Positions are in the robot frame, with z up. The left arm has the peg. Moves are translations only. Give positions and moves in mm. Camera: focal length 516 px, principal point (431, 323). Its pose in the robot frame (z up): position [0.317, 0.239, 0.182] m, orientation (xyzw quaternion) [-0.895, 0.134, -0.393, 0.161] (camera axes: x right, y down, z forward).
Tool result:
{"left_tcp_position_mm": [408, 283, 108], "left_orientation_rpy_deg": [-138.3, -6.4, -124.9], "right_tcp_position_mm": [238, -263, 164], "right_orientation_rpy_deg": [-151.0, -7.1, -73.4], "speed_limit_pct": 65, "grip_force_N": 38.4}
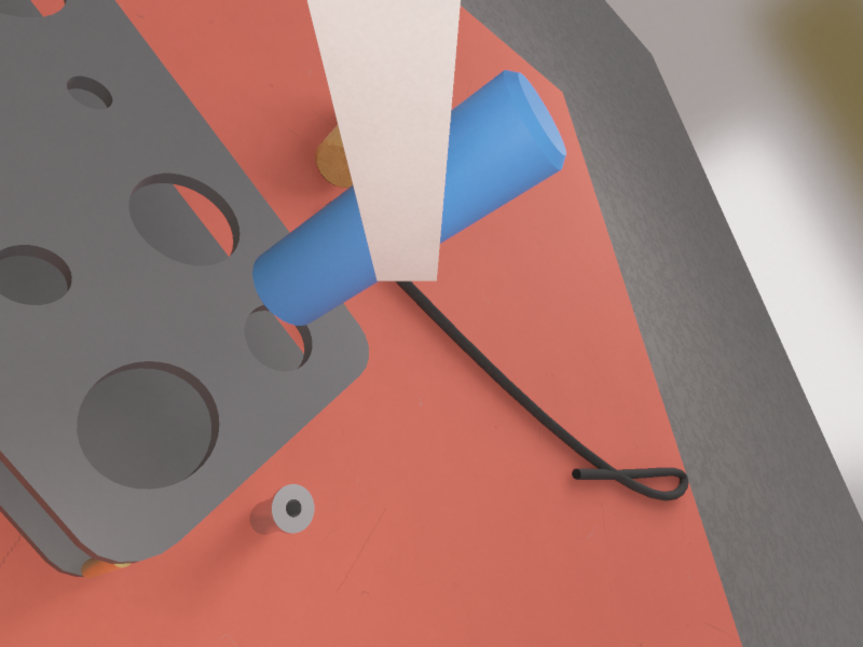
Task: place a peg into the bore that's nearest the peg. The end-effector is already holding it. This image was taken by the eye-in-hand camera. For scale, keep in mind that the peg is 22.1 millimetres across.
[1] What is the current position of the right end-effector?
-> [238, -263, 164]
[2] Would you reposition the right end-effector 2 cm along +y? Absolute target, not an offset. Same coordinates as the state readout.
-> [238, -243, 164]
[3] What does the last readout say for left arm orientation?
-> [-138.3, -6.4, -124.9]
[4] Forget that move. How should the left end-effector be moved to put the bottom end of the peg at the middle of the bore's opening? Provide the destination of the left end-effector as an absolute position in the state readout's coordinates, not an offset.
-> [421, 279, 80]
